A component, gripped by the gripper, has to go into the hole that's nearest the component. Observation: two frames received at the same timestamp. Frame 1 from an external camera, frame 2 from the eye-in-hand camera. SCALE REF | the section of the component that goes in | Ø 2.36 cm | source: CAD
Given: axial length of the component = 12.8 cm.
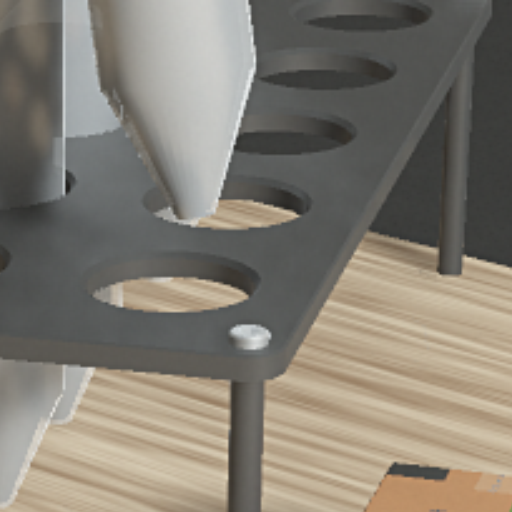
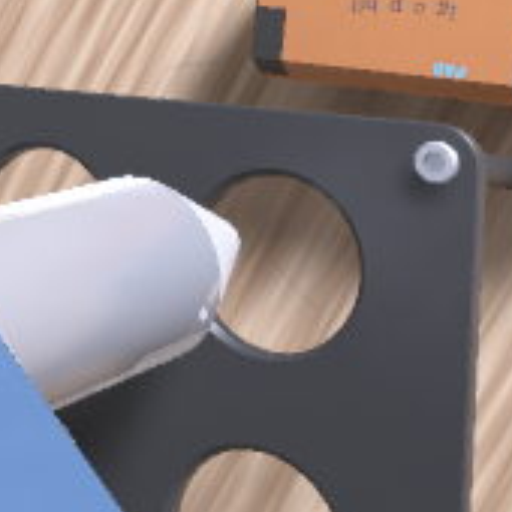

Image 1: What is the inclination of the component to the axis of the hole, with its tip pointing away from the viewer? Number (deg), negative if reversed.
-8.6
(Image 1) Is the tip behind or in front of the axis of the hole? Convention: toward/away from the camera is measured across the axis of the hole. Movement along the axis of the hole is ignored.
behind
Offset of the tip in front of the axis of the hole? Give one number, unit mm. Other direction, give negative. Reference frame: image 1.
-3.3
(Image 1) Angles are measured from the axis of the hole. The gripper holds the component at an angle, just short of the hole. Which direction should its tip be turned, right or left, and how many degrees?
Left, 8.2 degrees
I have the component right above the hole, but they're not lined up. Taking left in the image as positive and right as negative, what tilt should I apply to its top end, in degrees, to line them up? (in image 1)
-8.2°
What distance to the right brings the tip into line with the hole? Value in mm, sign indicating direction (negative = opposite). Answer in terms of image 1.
-3.5
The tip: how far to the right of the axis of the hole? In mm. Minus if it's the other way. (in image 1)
3.5
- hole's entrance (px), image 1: (170, 280)
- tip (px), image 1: (195, 214)
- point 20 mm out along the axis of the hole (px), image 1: (172, 153)
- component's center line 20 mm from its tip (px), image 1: (178, 83)
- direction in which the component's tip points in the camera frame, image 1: [0.15, 0.95, 0.27]
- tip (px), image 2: (220, 240)
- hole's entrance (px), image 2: (270, 263)
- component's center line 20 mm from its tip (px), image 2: (144, 266)
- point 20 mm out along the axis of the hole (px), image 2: (216, 266)
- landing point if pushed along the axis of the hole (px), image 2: (245, 240)
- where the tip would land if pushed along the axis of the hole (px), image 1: (194, 273)
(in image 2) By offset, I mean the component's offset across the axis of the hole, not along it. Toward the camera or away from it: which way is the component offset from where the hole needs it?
Away
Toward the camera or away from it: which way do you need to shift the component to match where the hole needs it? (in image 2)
Toward
